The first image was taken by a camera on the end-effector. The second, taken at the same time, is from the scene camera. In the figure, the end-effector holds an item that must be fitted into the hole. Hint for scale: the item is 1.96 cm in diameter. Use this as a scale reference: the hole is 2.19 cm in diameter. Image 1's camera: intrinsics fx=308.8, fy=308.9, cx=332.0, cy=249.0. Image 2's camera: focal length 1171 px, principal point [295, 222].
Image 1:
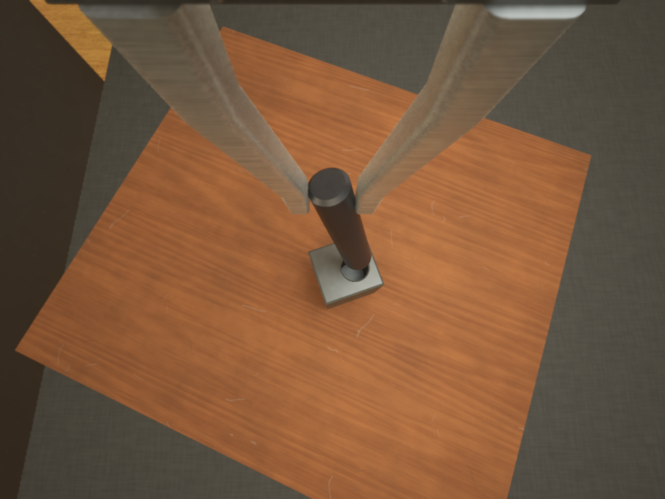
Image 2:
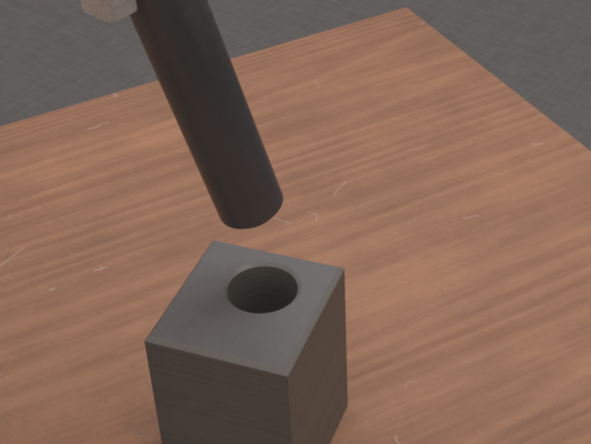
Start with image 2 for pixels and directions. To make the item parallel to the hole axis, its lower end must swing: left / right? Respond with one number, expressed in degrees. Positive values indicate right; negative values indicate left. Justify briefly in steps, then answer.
Lower end at [252, 209]
50 mm back along its center line: [196, 75]
If it were straight, that would be at [240, 60]
The difference has a component of 44.5 px left
At about 3.79 px/mm, that's 44.5 / 3.79 = 11.7 mm
Its top leans asin(11.7 / 50) = 14° that way, so its lower end points right
Answer: -14
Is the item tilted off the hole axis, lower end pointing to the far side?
yes
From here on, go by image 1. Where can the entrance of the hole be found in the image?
[354, 267]
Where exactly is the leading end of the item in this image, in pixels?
[357, 257]
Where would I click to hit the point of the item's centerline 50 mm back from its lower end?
[345, 228]
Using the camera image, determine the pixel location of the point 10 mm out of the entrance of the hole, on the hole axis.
[355, 264]
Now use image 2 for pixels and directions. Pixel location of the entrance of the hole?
[262, 286]
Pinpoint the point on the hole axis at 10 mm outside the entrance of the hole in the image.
[260, 261]
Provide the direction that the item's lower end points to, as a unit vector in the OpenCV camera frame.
[0.27, 0.70, 0.66]
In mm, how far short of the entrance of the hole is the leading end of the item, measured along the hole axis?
29.2 mm
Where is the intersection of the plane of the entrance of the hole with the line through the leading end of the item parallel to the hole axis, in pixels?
[259, 285]
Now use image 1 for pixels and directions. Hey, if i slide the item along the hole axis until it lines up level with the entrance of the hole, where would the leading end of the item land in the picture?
[354, 265]
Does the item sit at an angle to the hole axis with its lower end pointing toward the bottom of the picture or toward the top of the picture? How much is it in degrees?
down, 7°
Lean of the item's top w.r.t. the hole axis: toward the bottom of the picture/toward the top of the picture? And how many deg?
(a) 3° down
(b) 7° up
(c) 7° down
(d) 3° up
b
